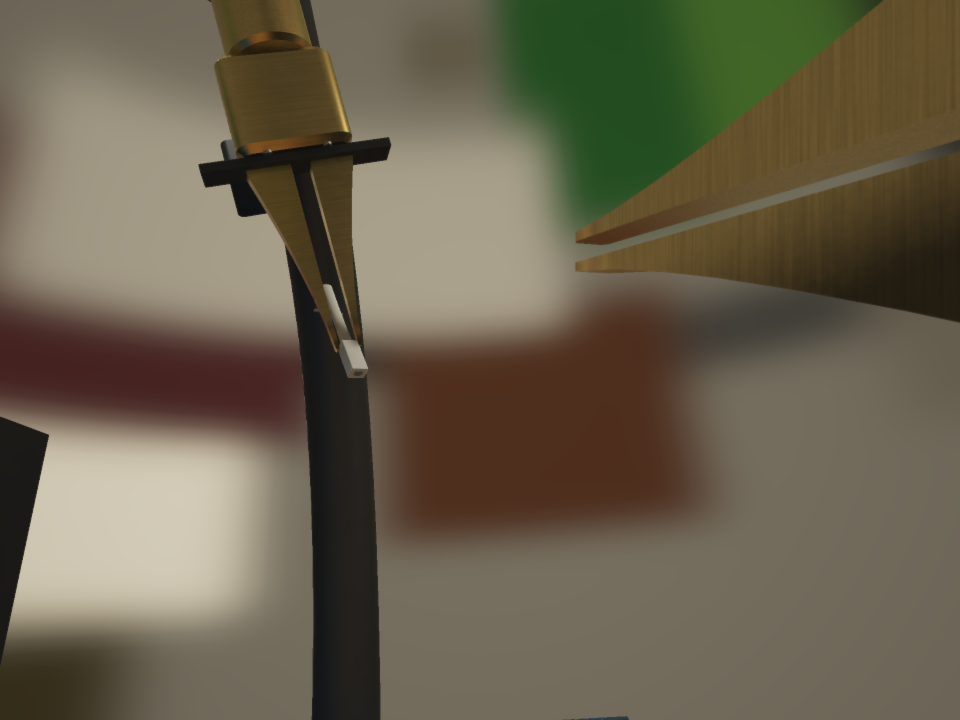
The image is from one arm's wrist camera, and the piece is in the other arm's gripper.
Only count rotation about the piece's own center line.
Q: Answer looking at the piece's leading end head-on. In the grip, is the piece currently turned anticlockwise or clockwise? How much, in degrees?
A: 23 degrees clockwise

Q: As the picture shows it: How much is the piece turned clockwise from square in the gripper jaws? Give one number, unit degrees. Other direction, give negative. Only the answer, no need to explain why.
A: +23

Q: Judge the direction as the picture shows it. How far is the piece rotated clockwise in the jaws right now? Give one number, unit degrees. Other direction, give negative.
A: +23
